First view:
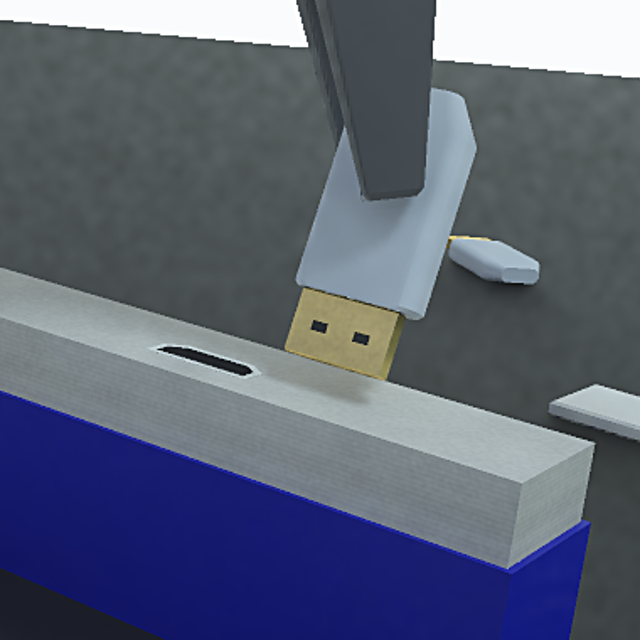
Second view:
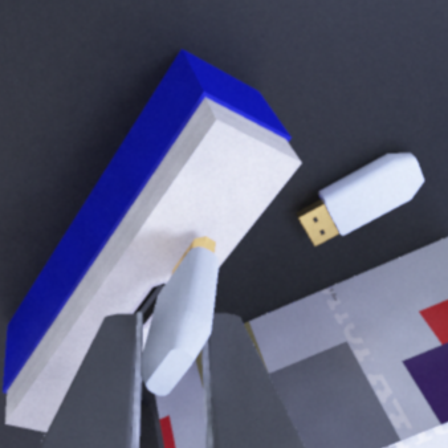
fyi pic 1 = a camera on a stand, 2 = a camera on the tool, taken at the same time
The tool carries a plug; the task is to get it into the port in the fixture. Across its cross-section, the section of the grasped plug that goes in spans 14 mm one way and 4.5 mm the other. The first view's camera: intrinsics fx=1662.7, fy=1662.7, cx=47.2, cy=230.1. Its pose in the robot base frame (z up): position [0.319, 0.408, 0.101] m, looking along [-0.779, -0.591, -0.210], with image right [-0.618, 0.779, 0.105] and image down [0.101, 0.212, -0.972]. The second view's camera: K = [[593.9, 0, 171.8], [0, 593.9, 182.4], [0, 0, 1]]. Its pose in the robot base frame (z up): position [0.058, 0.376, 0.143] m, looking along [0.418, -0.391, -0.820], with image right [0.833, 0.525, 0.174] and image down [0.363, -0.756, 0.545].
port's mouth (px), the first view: x=207, y=360
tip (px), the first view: x=336, y=366
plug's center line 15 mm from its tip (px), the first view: x=370, y=259
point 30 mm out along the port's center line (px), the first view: x=235, y=148
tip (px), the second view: x=191, y=258
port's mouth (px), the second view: x=150, y=303
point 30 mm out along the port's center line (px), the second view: x=171, y=406
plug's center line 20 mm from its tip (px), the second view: x=182, y=308
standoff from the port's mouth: 4.1 mm
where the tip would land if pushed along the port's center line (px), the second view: x=188, y=247
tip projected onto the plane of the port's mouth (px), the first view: x=332, y=395
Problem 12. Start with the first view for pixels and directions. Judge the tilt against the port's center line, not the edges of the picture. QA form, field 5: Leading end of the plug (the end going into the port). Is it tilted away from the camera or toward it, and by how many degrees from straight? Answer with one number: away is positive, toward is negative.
-18°
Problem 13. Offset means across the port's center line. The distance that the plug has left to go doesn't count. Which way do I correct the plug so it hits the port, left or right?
left
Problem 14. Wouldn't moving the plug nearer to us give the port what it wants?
No
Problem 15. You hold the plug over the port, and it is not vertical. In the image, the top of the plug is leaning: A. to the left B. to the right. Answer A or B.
B
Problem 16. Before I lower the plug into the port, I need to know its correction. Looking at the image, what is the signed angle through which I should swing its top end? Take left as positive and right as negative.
10°
